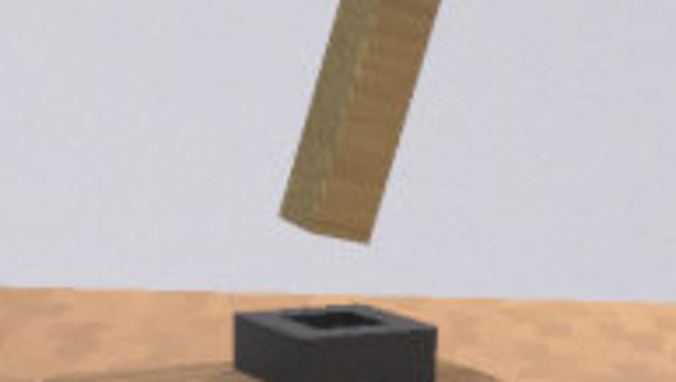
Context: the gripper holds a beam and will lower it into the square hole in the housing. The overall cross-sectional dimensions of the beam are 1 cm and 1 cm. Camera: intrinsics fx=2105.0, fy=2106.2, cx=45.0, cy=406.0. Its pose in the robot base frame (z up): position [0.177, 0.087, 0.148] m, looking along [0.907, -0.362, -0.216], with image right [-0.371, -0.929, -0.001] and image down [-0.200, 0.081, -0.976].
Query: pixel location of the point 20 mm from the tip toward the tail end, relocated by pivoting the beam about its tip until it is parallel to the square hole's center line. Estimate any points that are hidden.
(327, 85)

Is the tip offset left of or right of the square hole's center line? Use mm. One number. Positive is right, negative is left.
-1.9

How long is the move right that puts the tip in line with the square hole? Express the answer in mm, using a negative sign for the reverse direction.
+1.9

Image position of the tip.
(323, 230)

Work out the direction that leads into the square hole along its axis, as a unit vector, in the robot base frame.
[0.00, 0.00, -1.00]

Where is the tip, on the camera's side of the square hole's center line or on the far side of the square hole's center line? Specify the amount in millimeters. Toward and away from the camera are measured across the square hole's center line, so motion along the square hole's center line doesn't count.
Hard to tell from this view: probably between 4.0 mm to the camera's side and 8.0 mm to the far side. I'd look again from closer, or from another side.

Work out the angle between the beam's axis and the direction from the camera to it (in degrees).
83

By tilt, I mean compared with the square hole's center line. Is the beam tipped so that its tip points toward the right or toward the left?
Its tip points toward the left.

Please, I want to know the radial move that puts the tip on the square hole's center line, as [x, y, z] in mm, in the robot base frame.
[-2.7, -0.6, 0.0]

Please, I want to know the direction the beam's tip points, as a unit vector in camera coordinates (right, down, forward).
[-0.25, 0.94, 0.23]

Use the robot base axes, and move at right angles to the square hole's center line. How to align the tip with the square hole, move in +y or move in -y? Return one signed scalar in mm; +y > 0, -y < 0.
-0.6

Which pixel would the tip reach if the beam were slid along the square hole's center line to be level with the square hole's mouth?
(320, 317)

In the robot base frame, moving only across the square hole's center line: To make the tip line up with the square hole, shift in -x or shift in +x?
-x

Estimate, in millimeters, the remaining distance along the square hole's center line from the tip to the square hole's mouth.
12.3 mm

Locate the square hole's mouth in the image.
(333, 320)
